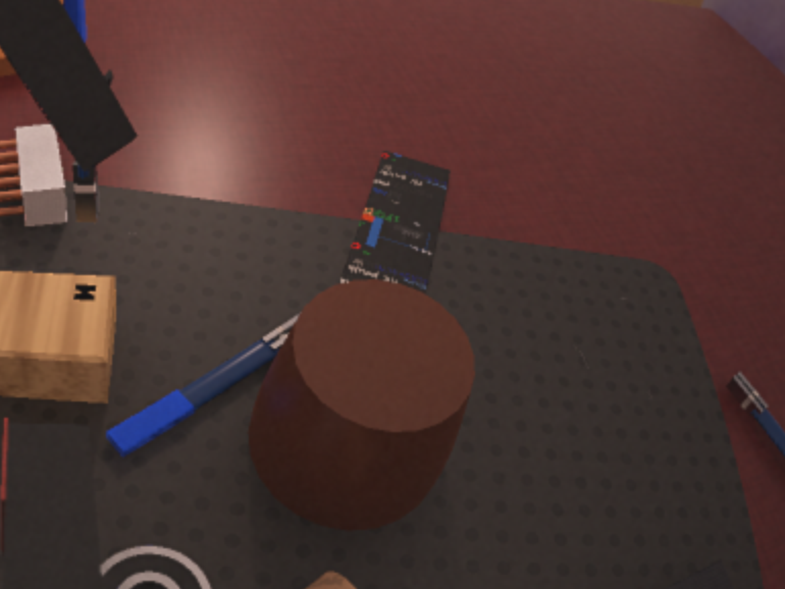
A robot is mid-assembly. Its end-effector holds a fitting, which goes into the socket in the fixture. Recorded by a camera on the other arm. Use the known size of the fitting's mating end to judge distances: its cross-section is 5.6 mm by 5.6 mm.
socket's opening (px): x=85, y=292
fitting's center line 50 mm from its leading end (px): x=77, y=48
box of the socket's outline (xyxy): [73, 284, 96, 300]
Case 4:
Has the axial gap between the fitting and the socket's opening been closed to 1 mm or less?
no
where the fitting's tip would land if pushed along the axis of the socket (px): x=91, y=286
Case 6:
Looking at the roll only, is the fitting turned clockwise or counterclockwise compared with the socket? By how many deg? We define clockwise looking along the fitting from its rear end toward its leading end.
Hard to tell from this view: probably between 13° clockwise and 22° counterclockwise. A closer look or another angle would help.
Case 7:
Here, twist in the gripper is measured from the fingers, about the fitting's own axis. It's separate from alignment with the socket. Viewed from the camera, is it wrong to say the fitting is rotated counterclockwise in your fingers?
Yes
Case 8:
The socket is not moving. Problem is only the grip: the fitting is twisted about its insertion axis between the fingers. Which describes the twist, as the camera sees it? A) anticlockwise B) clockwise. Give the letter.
B
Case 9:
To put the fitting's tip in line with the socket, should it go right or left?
left
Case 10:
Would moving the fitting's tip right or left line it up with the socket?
left
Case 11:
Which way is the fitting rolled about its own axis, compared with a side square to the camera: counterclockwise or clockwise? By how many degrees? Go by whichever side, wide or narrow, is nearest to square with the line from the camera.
Can't tell exactly from this view: somewhere between 20° clockwise and 15° counterclockwise. A closer look or another angle would help.
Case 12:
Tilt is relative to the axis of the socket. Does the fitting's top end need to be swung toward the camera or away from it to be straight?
The top end needs to be swung toward the camera.
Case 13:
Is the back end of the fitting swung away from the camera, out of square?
Yes
